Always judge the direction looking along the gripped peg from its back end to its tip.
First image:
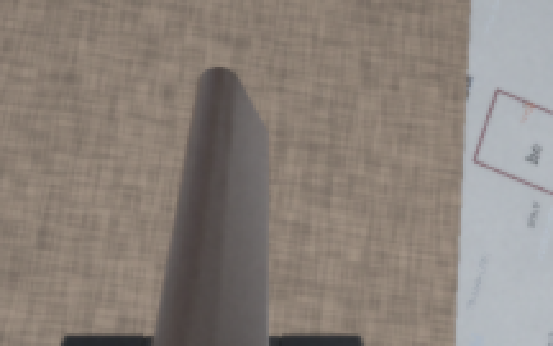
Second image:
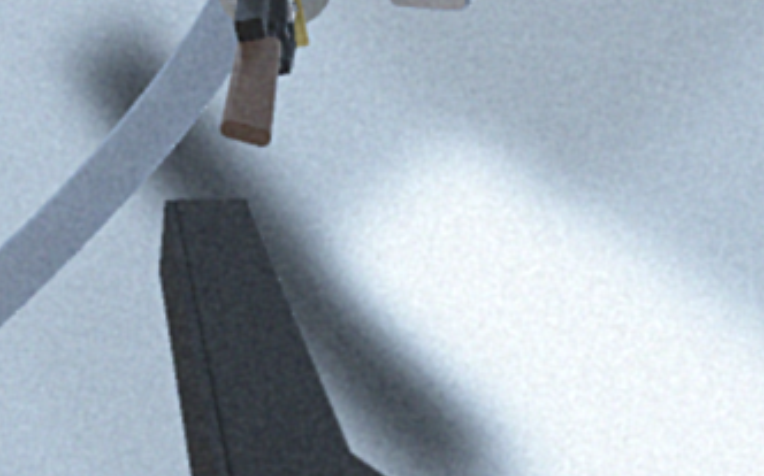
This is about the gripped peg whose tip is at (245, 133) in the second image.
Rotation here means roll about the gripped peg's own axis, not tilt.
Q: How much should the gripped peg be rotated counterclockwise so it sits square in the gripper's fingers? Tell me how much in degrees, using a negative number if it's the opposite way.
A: -26
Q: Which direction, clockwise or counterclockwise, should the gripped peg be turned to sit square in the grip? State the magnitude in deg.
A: 26° clockwise
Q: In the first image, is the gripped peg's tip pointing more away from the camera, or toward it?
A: Away
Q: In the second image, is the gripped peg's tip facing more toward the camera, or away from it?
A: Toward
